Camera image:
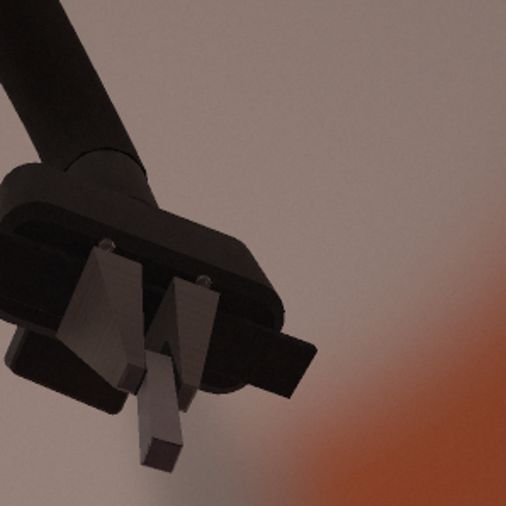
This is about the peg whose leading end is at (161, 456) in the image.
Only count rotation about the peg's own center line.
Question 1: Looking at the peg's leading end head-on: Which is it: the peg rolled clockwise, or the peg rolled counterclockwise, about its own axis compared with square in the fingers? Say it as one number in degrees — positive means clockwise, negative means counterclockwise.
-5.9
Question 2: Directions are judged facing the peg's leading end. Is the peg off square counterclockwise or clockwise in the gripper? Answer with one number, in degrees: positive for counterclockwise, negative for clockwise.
+5.9
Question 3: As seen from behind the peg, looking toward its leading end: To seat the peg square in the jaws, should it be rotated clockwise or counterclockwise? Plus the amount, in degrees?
counterclockwise, 5.9°
